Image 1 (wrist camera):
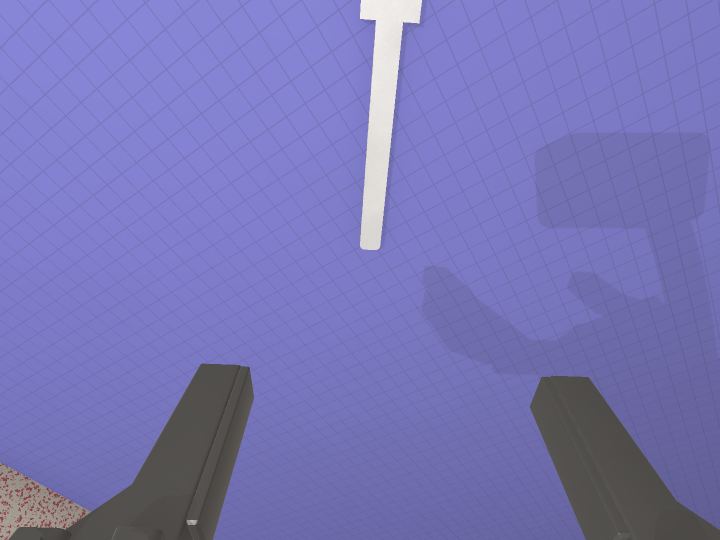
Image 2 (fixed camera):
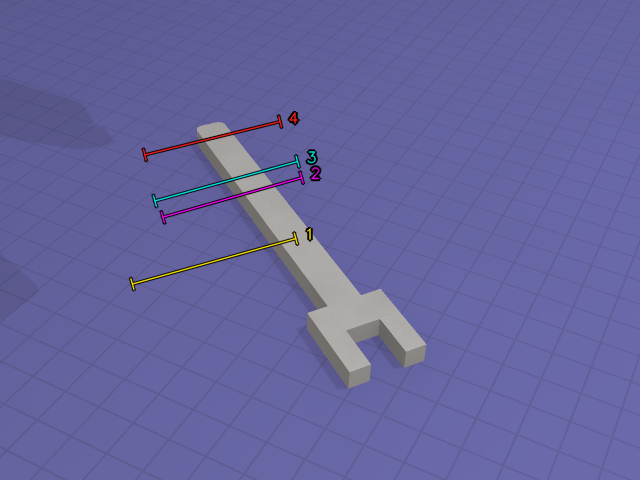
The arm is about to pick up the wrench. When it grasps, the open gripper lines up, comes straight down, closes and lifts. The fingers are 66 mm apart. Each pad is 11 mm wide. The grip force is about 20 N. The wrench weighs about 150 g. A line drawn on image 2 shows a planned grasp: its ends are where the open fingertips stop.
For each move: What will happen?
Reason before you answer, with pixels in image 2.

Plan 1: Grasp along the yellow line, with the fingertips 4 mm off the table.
Open fingertips: [132, 284] and [295, 238]
Way in: a finger hits the wrench at [302, 238].
Answer: A finger hits the wrench on the way in.
